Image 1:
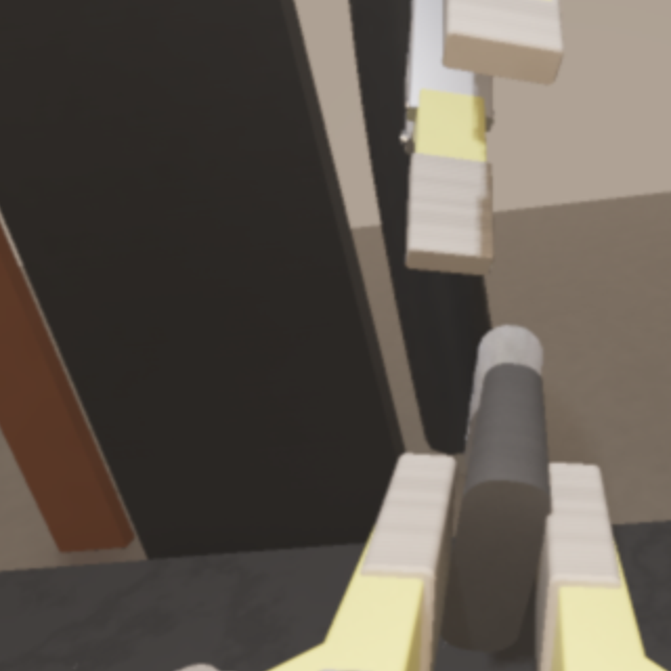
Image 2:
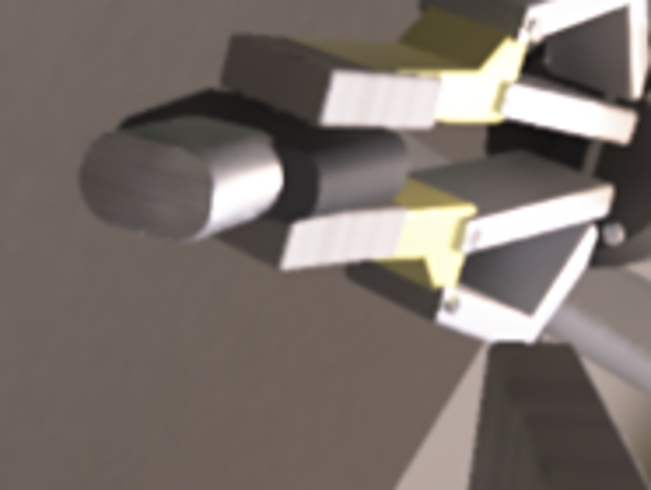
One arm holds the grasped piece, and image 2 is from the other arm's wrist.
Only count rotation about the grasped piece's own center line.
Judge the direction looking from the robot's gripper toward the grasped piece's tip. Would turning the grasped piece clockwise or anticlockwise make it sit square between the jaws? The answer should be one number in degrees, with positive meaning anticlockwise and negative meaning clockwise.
5.5
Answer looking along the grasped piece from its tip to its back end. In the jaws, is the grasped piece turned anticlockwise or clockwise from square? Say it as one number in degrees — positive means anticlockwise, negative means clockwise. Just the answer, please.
5.5
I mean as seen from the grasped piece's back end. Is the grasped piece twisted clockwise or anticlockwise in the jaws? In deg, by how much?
clockwise, 5.5 degrees
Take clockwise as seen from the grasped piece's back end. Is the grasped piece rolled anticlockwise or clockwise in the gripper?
clockwise
